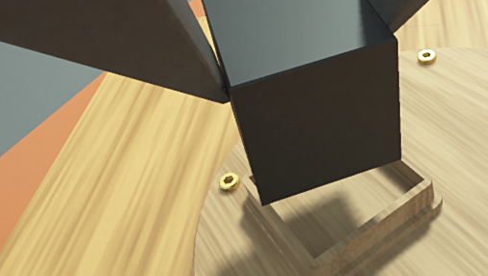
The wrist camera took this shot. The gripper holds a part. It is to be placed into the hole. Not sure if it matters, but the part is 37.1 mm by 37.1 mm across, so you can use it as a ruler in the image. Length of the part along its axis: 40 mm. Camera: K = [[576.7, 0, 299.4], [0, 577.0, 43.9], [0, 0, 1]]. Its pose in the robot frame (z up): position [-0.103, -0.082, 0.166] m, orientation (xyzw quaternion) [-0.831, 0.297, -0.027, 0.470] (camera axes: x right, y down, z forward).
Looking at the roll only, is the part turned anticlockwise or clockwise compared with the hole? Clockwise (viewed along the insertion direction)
clockwise
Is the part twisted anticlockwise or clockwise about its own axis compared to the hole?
clockwise
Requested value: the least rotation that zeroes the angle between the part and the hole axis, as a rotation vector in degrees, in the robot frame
[-6, -3, 0]
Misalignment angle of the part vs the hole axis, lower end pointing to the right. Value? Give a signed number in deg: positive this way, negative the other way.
-5.4
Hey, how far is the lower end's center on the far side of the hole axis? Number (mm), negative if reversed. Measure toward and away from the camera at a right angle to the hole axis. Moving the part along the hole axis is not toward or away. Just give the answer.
0.5
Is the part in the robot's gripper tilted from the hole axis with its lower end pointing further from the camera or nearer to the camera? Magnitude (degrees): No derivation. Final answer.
further, 4.3°
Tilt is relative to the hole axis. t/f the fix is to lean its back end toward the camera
false
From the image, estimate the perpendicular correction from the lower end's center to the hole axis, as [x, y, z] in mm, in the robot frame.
[1.7, -1.2, 0.0]
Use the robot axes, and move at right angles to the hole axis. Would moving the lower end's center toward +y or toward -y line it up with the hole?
-y
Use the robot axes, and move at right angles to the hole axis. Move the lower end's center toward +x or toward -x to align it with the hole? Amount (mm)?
+x, 1.7 mm
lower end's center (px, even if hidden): [310, 133]
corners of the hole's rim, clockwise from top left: [248, 177], [346, 114], [424, 179], [314, 259]
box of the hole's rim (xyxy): [248, 114, 424, 259]
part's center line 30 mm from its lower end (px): [296, 48]
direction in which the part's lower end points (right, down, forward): [0.13, 0.78, 0.61]
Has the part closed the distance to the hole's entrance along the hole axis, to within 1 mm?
no
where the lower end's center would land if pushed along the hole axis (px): [325, 179]
